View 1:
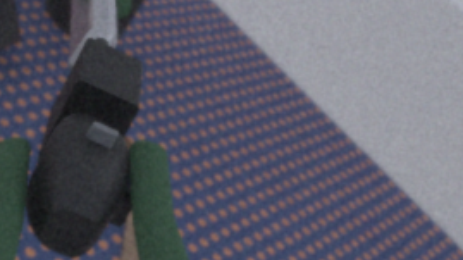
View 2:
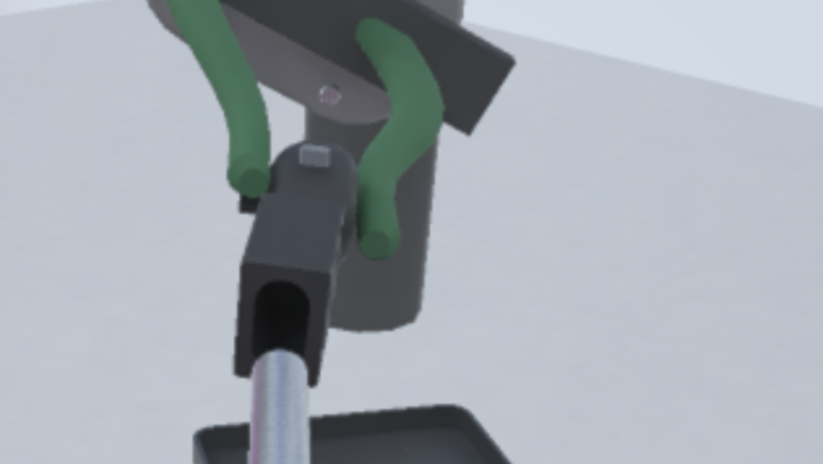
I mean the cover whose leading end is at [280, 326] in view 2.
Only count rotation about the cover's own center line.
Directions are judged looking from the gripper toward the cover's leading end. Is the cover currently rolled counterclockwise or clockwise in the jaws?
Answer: clockwise

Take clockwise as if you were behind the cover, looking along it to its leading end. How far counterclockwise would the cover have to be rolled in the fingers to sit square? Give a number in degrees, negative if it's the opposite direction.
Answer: 23.3

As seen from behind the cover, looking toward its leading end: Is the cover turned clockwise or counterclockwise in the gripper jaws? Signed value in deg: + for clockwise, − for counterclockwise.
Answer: 23.3
